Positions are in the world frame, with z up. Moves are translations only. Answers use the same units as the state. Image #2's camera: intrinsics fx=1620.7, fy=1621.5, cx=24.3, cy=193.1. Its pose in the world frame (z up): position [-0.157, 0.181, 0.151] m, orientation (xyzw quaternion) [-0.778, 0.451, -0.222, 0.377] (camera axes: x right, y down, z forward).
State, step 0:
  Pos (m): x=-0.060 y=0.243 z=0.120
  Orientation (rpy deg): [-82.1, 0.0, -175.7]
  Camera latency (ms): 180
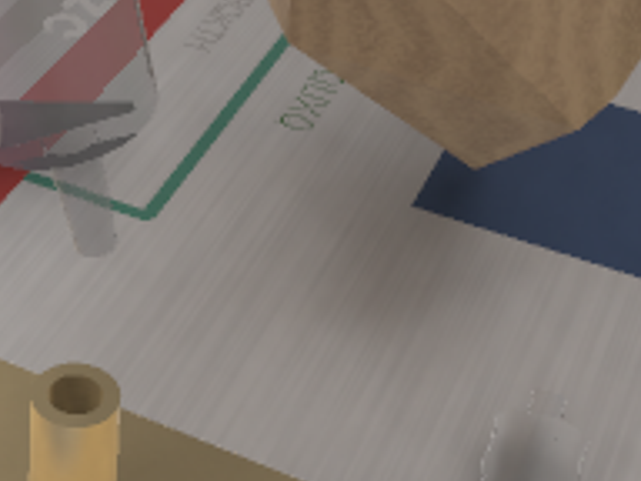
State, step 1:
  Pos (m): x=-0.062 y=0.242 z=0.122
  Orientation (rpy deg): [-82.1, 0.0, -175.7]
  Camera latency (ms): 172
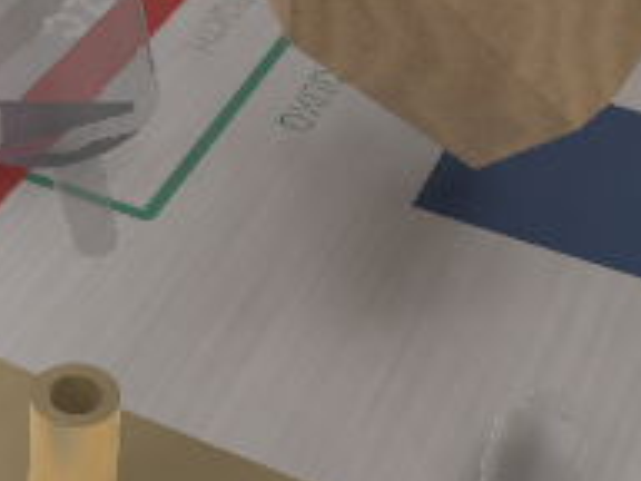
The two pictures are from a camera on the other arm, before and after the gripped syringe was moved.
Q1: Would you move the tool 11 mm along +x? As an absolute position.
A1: x=-0.051 y=0.242 z=0.122
